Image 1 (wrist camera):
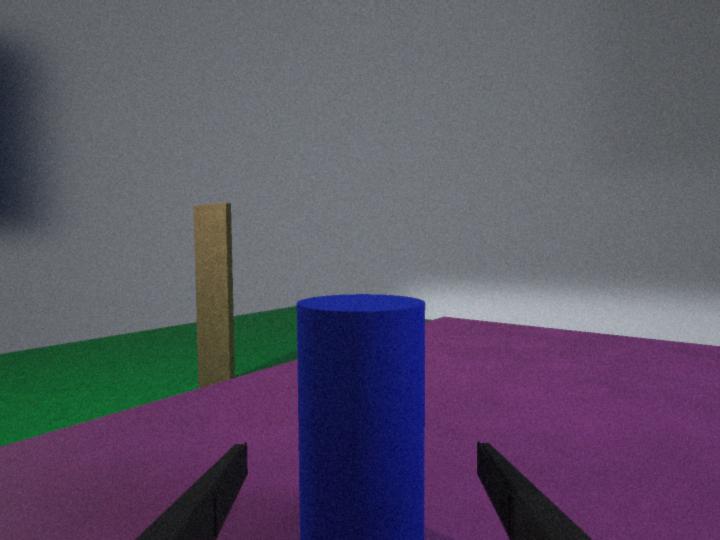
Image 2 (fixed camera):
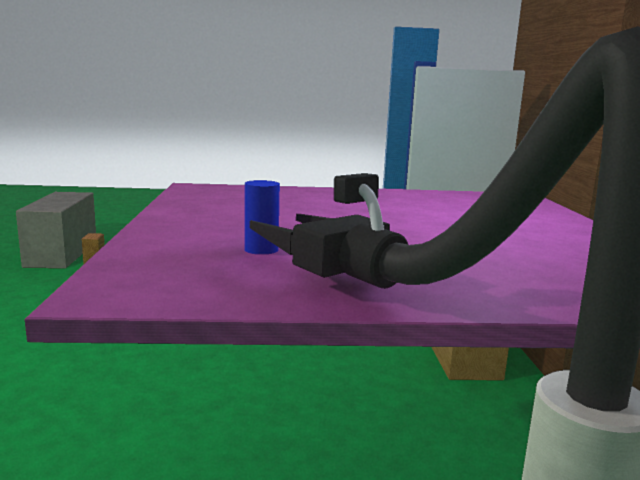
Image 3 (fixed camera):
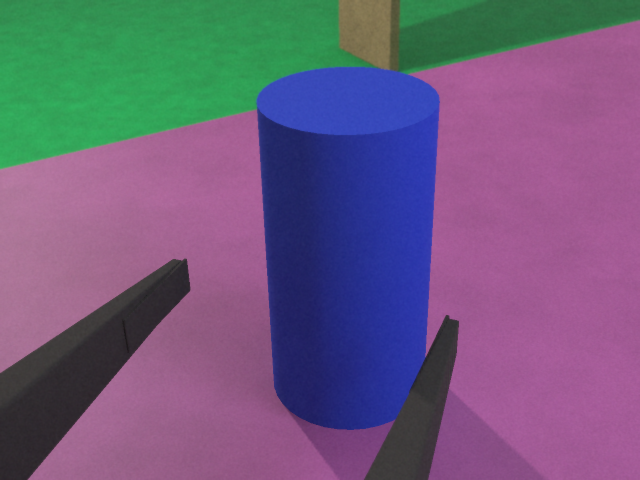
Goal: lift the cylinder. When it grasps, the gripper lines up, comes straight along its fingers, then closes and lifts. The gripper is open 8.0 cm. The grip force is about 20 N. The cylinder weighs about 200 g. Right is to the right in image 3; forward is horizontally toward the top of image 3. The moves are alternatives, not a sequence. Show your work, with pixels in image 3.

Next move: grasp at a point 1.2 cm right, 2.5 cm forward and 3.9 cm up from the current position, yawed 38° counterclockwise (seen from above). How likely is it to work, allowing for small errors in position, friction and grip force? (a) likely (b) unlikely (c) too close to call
Open fingertips: [210, 160] and [475, 124]
Their height above the table: 9.2 cm
Way in: clear.
The fingers overlap it by 2.2 cm from their tips.
Width at the pads: 5.0 cm
Once gripped, the pads press on it about 10° from head-on.
Weight: about 200 g
Center of mass: [348, 251]
The pads can hold that.
Answer: a

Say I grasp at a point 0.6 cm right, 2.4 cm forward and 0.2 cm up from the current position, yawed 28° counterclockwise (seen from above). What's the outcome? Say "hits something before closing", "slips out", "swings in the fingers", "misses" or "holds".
Open fingertips: [199, 260] and [454, 243]
Their height above the table: 5.5 cm
Way in: clear.
The fingers overlap it by 2.1 cm from their tips.
Width at the pads: 5.0 cm
Once gripped, the pads press on it about 10° from head-on.
Weight: about 200 g
Center of mass: [348, 251]
The pads can hold that.
Answer: holds
